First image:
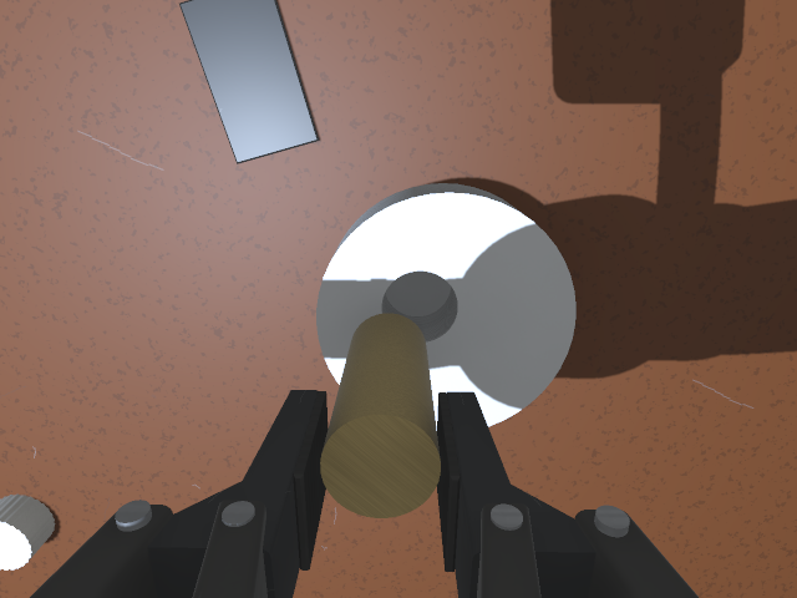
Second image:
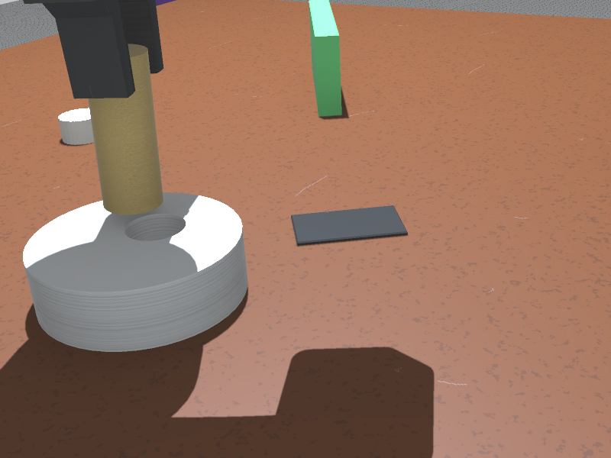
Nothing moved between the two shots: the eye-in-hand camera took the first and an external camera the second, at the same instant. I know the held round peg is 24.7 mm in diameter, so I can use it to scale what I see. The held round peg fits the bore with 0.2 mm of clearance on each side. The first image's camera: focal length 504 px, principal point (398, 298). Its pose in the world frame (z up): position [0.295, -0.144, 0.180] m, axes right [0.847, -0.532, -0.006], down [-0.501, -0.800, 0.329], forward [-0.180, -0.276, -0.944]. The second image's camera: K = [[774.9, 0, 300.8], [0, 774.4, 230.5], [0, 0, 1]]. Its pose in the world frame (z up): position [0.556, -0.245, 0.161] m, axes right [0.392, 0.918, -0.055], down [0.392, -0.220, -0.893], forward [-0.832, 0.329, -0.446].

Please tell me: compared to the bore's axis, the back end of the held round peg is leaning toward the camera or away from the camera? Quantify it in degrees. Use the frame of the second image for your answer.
Toward, 1°
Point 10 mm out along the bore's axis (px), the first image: (420, 319)
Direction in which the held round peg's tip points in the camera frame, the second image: [0.01, 0.89, 0.45]
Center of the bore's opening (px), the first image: (419, 307)
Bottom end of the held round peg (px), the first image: (388, 349)
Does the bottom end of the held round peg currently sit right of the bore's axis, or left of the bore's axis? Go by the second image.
Left
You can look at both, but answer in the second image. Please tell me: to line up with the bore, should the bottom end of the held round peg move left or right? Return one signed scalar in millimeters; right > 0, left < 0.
7.1
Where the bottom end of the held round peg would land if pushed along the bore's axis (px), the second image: (135, 215)
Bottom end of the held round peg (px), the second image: (133, 202)
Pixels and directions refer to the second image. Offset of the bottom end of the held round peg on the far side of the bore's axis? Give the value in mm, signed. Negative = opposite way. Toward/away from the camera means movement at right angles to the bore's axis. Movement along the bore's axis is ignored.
14.1
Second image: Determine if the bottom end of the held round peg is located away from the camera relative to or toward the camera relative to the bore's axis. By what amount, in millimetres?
Away, 14.1 mm
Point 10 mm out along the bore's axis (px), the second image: (151, 204)
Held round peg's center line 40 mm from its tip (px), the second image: (122, 109)
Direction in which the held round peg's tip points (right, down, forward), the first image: [0.01, -0.29, 0.96]
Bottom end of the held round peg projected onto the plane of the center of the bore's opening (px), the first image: (388, 341)
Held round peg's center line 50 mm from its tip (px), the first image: (382, 433)
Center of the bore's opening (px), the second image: (155, 226)
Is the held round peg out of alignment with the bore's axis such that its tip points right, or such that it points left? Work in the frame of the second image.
Left
